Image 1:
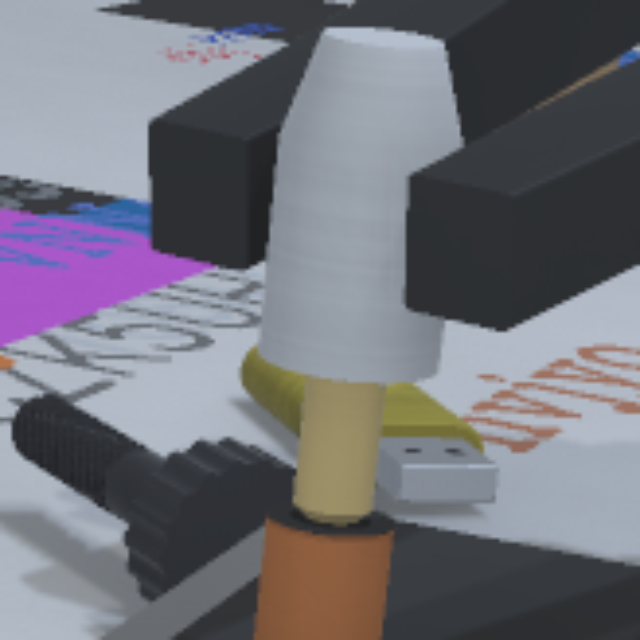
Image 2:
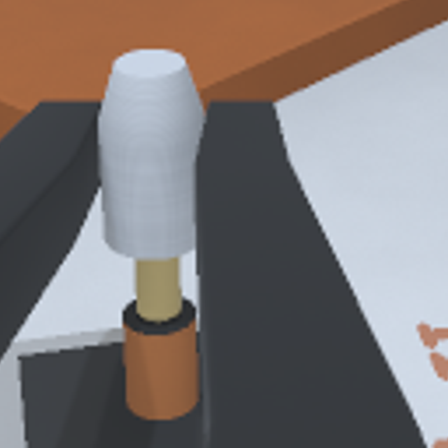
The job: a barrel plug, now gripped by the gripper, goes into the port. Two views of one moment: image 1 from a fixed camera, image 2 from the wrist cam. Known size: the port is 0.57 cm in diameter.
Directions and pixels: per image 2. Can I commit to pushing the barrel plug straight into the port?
Yes. It's lined up and straight, so guide it straight in.
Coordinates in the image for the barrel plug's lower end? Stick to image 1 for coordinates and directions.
[331, 516]
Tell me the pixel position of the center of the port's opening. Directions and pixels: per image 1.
[330, 518]
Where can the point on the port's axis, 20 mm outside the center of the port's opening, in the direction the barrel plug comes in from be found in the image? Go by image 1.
[362, 231]
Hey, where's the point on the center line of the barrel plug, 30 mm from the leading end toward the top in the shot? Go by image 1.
[379, 79]
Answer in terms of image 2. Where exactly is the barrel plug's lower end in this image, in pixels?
[159, 313]
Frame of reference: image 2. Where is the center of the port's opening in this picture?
[159, 313]
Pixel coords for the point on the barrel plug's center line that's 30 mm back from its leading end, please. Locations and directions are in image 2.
[150, 85]
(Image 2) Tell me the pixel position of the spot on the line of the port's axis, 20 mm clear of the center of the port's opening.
[153, 165]
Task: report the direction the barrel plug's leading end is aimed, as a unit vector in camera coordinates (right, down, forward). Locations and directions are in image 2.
[0.00, 0.94, 0.33]
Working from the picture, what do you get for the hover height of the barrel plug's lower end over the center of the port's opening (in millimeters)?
0.2 mm
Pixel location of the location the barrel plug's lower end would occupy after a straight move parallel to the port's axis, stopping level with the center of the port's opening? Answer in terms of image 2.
[159, 314]
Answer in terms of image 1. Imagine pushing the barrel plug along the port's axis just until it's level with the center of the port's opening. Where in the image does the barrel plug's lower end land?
[331, 518]
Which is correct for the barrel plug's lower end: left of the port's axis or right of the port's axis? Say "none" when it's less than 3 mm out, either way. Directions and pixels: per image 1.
none
